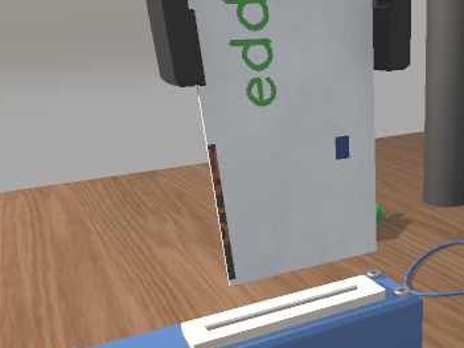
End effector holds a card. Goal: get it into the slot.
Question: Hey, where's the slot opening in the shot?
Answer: (287, 305)

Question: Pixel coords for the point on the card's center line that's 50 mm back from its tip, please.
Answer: (294, 109)

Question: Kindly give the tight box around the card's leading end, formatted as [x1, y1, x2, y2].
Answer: [233, 251, 373, 285]

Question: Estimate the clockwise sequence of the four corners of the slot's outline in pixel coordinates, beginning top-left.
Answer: (206, 326), (356, 285), (360, 287), (208, 329)

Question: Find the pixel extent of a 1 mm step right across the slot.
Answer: 2.9

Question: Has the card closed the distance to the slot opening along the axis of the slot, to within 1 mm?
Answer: no

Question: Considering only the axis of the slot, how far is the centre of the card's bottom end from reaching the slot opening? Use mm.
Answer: 12 mm

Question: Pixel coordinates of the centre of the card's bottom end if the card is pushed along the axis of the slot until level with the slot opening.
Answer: (309, 299)

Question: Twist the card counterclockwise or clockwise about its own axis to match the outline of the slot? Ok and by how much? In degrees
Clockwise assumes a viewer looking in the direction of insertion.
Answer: counterclockwise, 1 degree

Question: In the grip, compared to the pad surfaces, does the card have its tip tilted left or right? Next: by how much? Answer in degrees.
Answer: 0 degrees

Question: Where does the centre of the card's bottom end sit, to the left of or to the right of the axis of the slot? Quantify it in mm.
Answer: right, 8 mm

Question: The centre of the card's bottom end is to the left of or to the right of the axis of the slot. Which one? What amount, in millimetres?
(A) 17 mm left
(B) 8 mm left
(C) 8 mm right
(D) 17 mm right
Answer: C

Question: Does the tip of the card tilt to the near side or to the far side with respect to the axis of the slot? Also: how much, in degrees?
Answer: 0 degrees

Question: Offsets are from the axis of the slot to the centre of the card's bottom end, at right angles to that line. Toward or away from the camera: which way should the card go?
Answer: Toward the camera
